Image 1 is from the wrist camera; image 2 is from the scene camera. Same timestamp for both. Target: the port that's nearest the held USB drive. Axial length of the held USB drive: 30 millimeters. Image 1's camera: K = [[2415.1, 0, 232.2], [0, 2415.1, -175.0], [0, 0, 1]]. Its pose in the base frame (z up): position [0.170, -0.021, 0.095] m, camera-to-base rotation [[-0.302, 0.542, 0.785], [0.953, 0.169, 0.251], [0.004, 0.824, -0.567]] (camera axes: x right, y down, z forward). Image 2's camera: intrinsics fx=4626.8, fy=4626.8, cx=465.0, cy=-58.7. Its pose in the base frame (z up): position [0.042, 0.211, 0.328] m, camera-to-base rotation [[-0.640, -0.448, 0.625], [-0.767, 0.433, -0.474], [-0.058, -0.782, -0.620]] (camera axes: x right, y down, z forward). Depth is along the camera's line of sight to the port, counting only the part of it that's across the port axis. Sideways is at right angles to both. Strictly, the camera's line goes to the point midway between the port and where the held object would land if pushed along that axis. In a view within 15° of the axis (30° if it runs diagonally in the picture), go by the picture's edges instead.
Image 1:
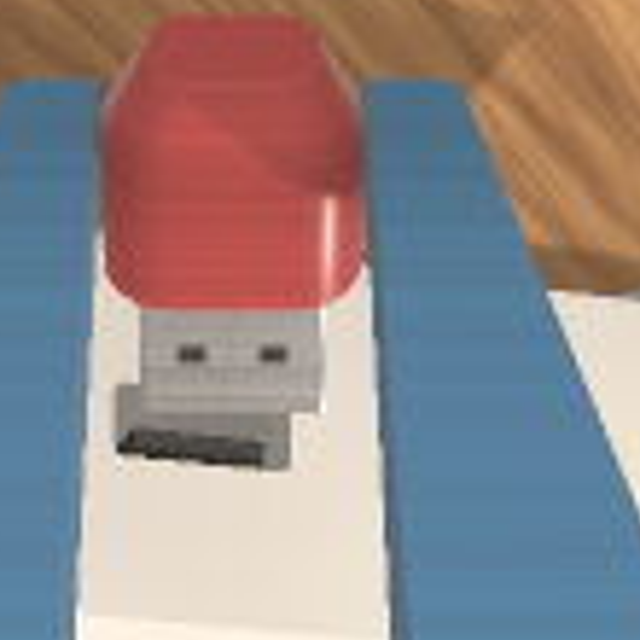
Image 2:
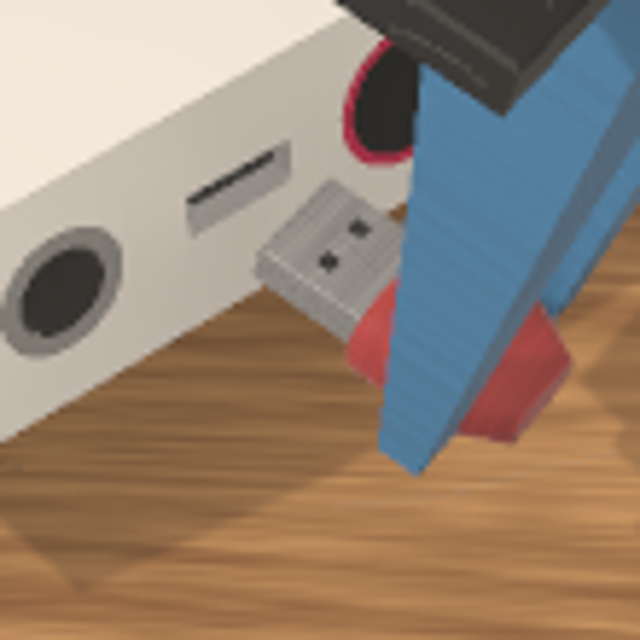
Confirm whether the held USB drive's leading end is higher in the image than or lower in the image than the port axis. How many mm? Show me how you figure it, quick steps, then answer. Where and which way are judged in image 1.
Tip at (232,388), port at (203,427)
Gap along the axis ≈ 7.6 mm
Pushed straight in, it lands at (199,428)
Its miss has a component of 1.6 px toward the bottom of the picture
Scale that way ≈ 14.0 px/mm
Offset = 1.6 / 14.0 = 0.1 mm
Answer: lower, 0.1 mm

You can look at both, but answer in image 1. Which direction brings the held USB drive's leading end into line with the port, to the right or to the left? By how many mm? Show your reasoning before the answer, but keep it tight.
Tip at (232,388), port at (203,427)
Gap along the axis ≈ 7.6 mm
Pushed straight in, it lands at (199,428)
Its miss has a component of 4.0 px to the left
Scale that way ≈ 13.97 px/mm
Offset = 4.0 / 13.97 = 0.3 mm
Answer: right, 0.3 mm

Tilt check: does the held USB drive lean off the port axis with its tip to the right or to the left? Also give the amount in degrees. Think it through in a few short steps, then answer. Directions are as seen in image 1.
Tip at (232,388)
20 mm back along its center line: (232,166)
If it were straight, that would be at (333,268)
The difference has a component of 89.3 px to the left
At about 15.76 px/mm, that's 89.3 / 15.76 = 5.7 mm
Its tail end leans asin(5.7 / 20) = 17° that way, so its tip points to the right
Answer: right, 17°

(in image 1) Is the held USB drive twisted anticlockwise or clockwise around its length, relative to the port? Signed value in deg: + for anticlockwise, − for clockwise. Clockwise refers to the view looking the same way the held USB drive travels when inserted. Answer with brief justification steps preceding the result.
Across its tip, its midline runs from (142,388) to (323,388)
Matched to the port, that would run from (142,392) to (322,384)
So it's rolled about 3° clockwise
Answer: -3

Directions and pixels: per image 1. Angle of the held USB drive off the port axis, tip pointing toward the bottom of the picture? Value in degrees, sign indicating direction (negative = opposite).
20
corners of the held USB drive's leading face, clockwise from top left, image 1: (143,363), (322,363), (324,414), (141,414)
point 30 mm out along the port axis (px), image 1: (351,251)
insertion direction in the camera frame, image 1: [-0.30, 0.54, 0.78]
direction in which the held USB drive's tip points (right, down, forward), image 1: [0.00, 0.82, 0.57]
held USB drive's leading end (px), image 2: (290,225)
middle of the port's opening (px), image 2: (239,188)
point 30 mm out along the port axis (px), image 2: (437,345)
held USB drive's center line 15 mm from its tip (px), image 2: (417,314)
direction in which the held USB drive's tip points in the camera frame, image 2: [-0.81, -0.55, 0.21]
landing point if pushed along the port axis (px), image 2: (241,186)
